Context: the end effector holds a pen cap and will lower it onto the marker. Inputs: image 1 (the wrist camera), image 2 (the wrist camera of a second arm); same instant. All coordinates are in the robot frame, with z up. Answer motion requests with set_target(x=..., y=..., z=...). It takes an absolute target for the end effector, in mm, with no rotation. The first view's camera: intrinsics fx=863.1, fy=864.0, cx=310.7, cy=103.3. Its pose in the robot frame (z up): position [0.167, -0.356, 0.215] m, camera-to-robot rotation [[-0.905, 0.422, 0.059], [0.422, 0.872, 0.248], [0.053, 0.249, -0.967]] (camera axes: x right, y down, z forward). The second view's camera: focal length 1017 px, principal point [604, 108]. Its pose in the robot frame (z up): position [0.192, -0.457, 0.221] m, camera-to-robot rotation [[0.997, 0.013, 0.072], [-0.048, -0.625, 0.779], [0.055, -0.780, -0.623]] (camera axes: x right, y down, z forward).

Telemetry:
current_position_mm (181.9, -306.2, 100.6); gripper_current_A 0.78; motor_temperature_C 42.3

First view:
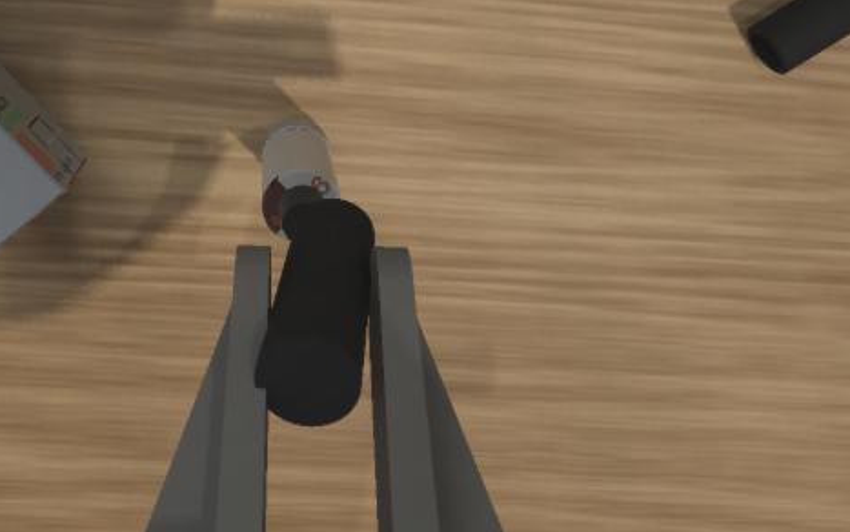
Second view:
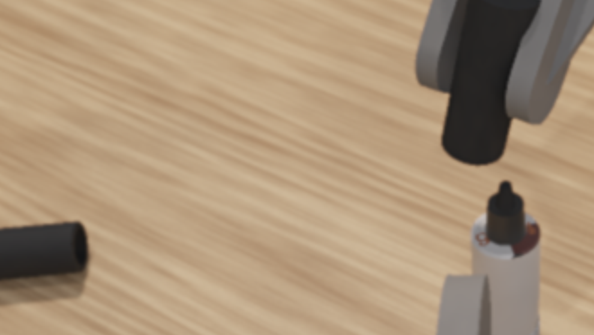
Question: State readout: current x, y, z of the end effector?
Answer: (181.9, -306.2, 100.6)
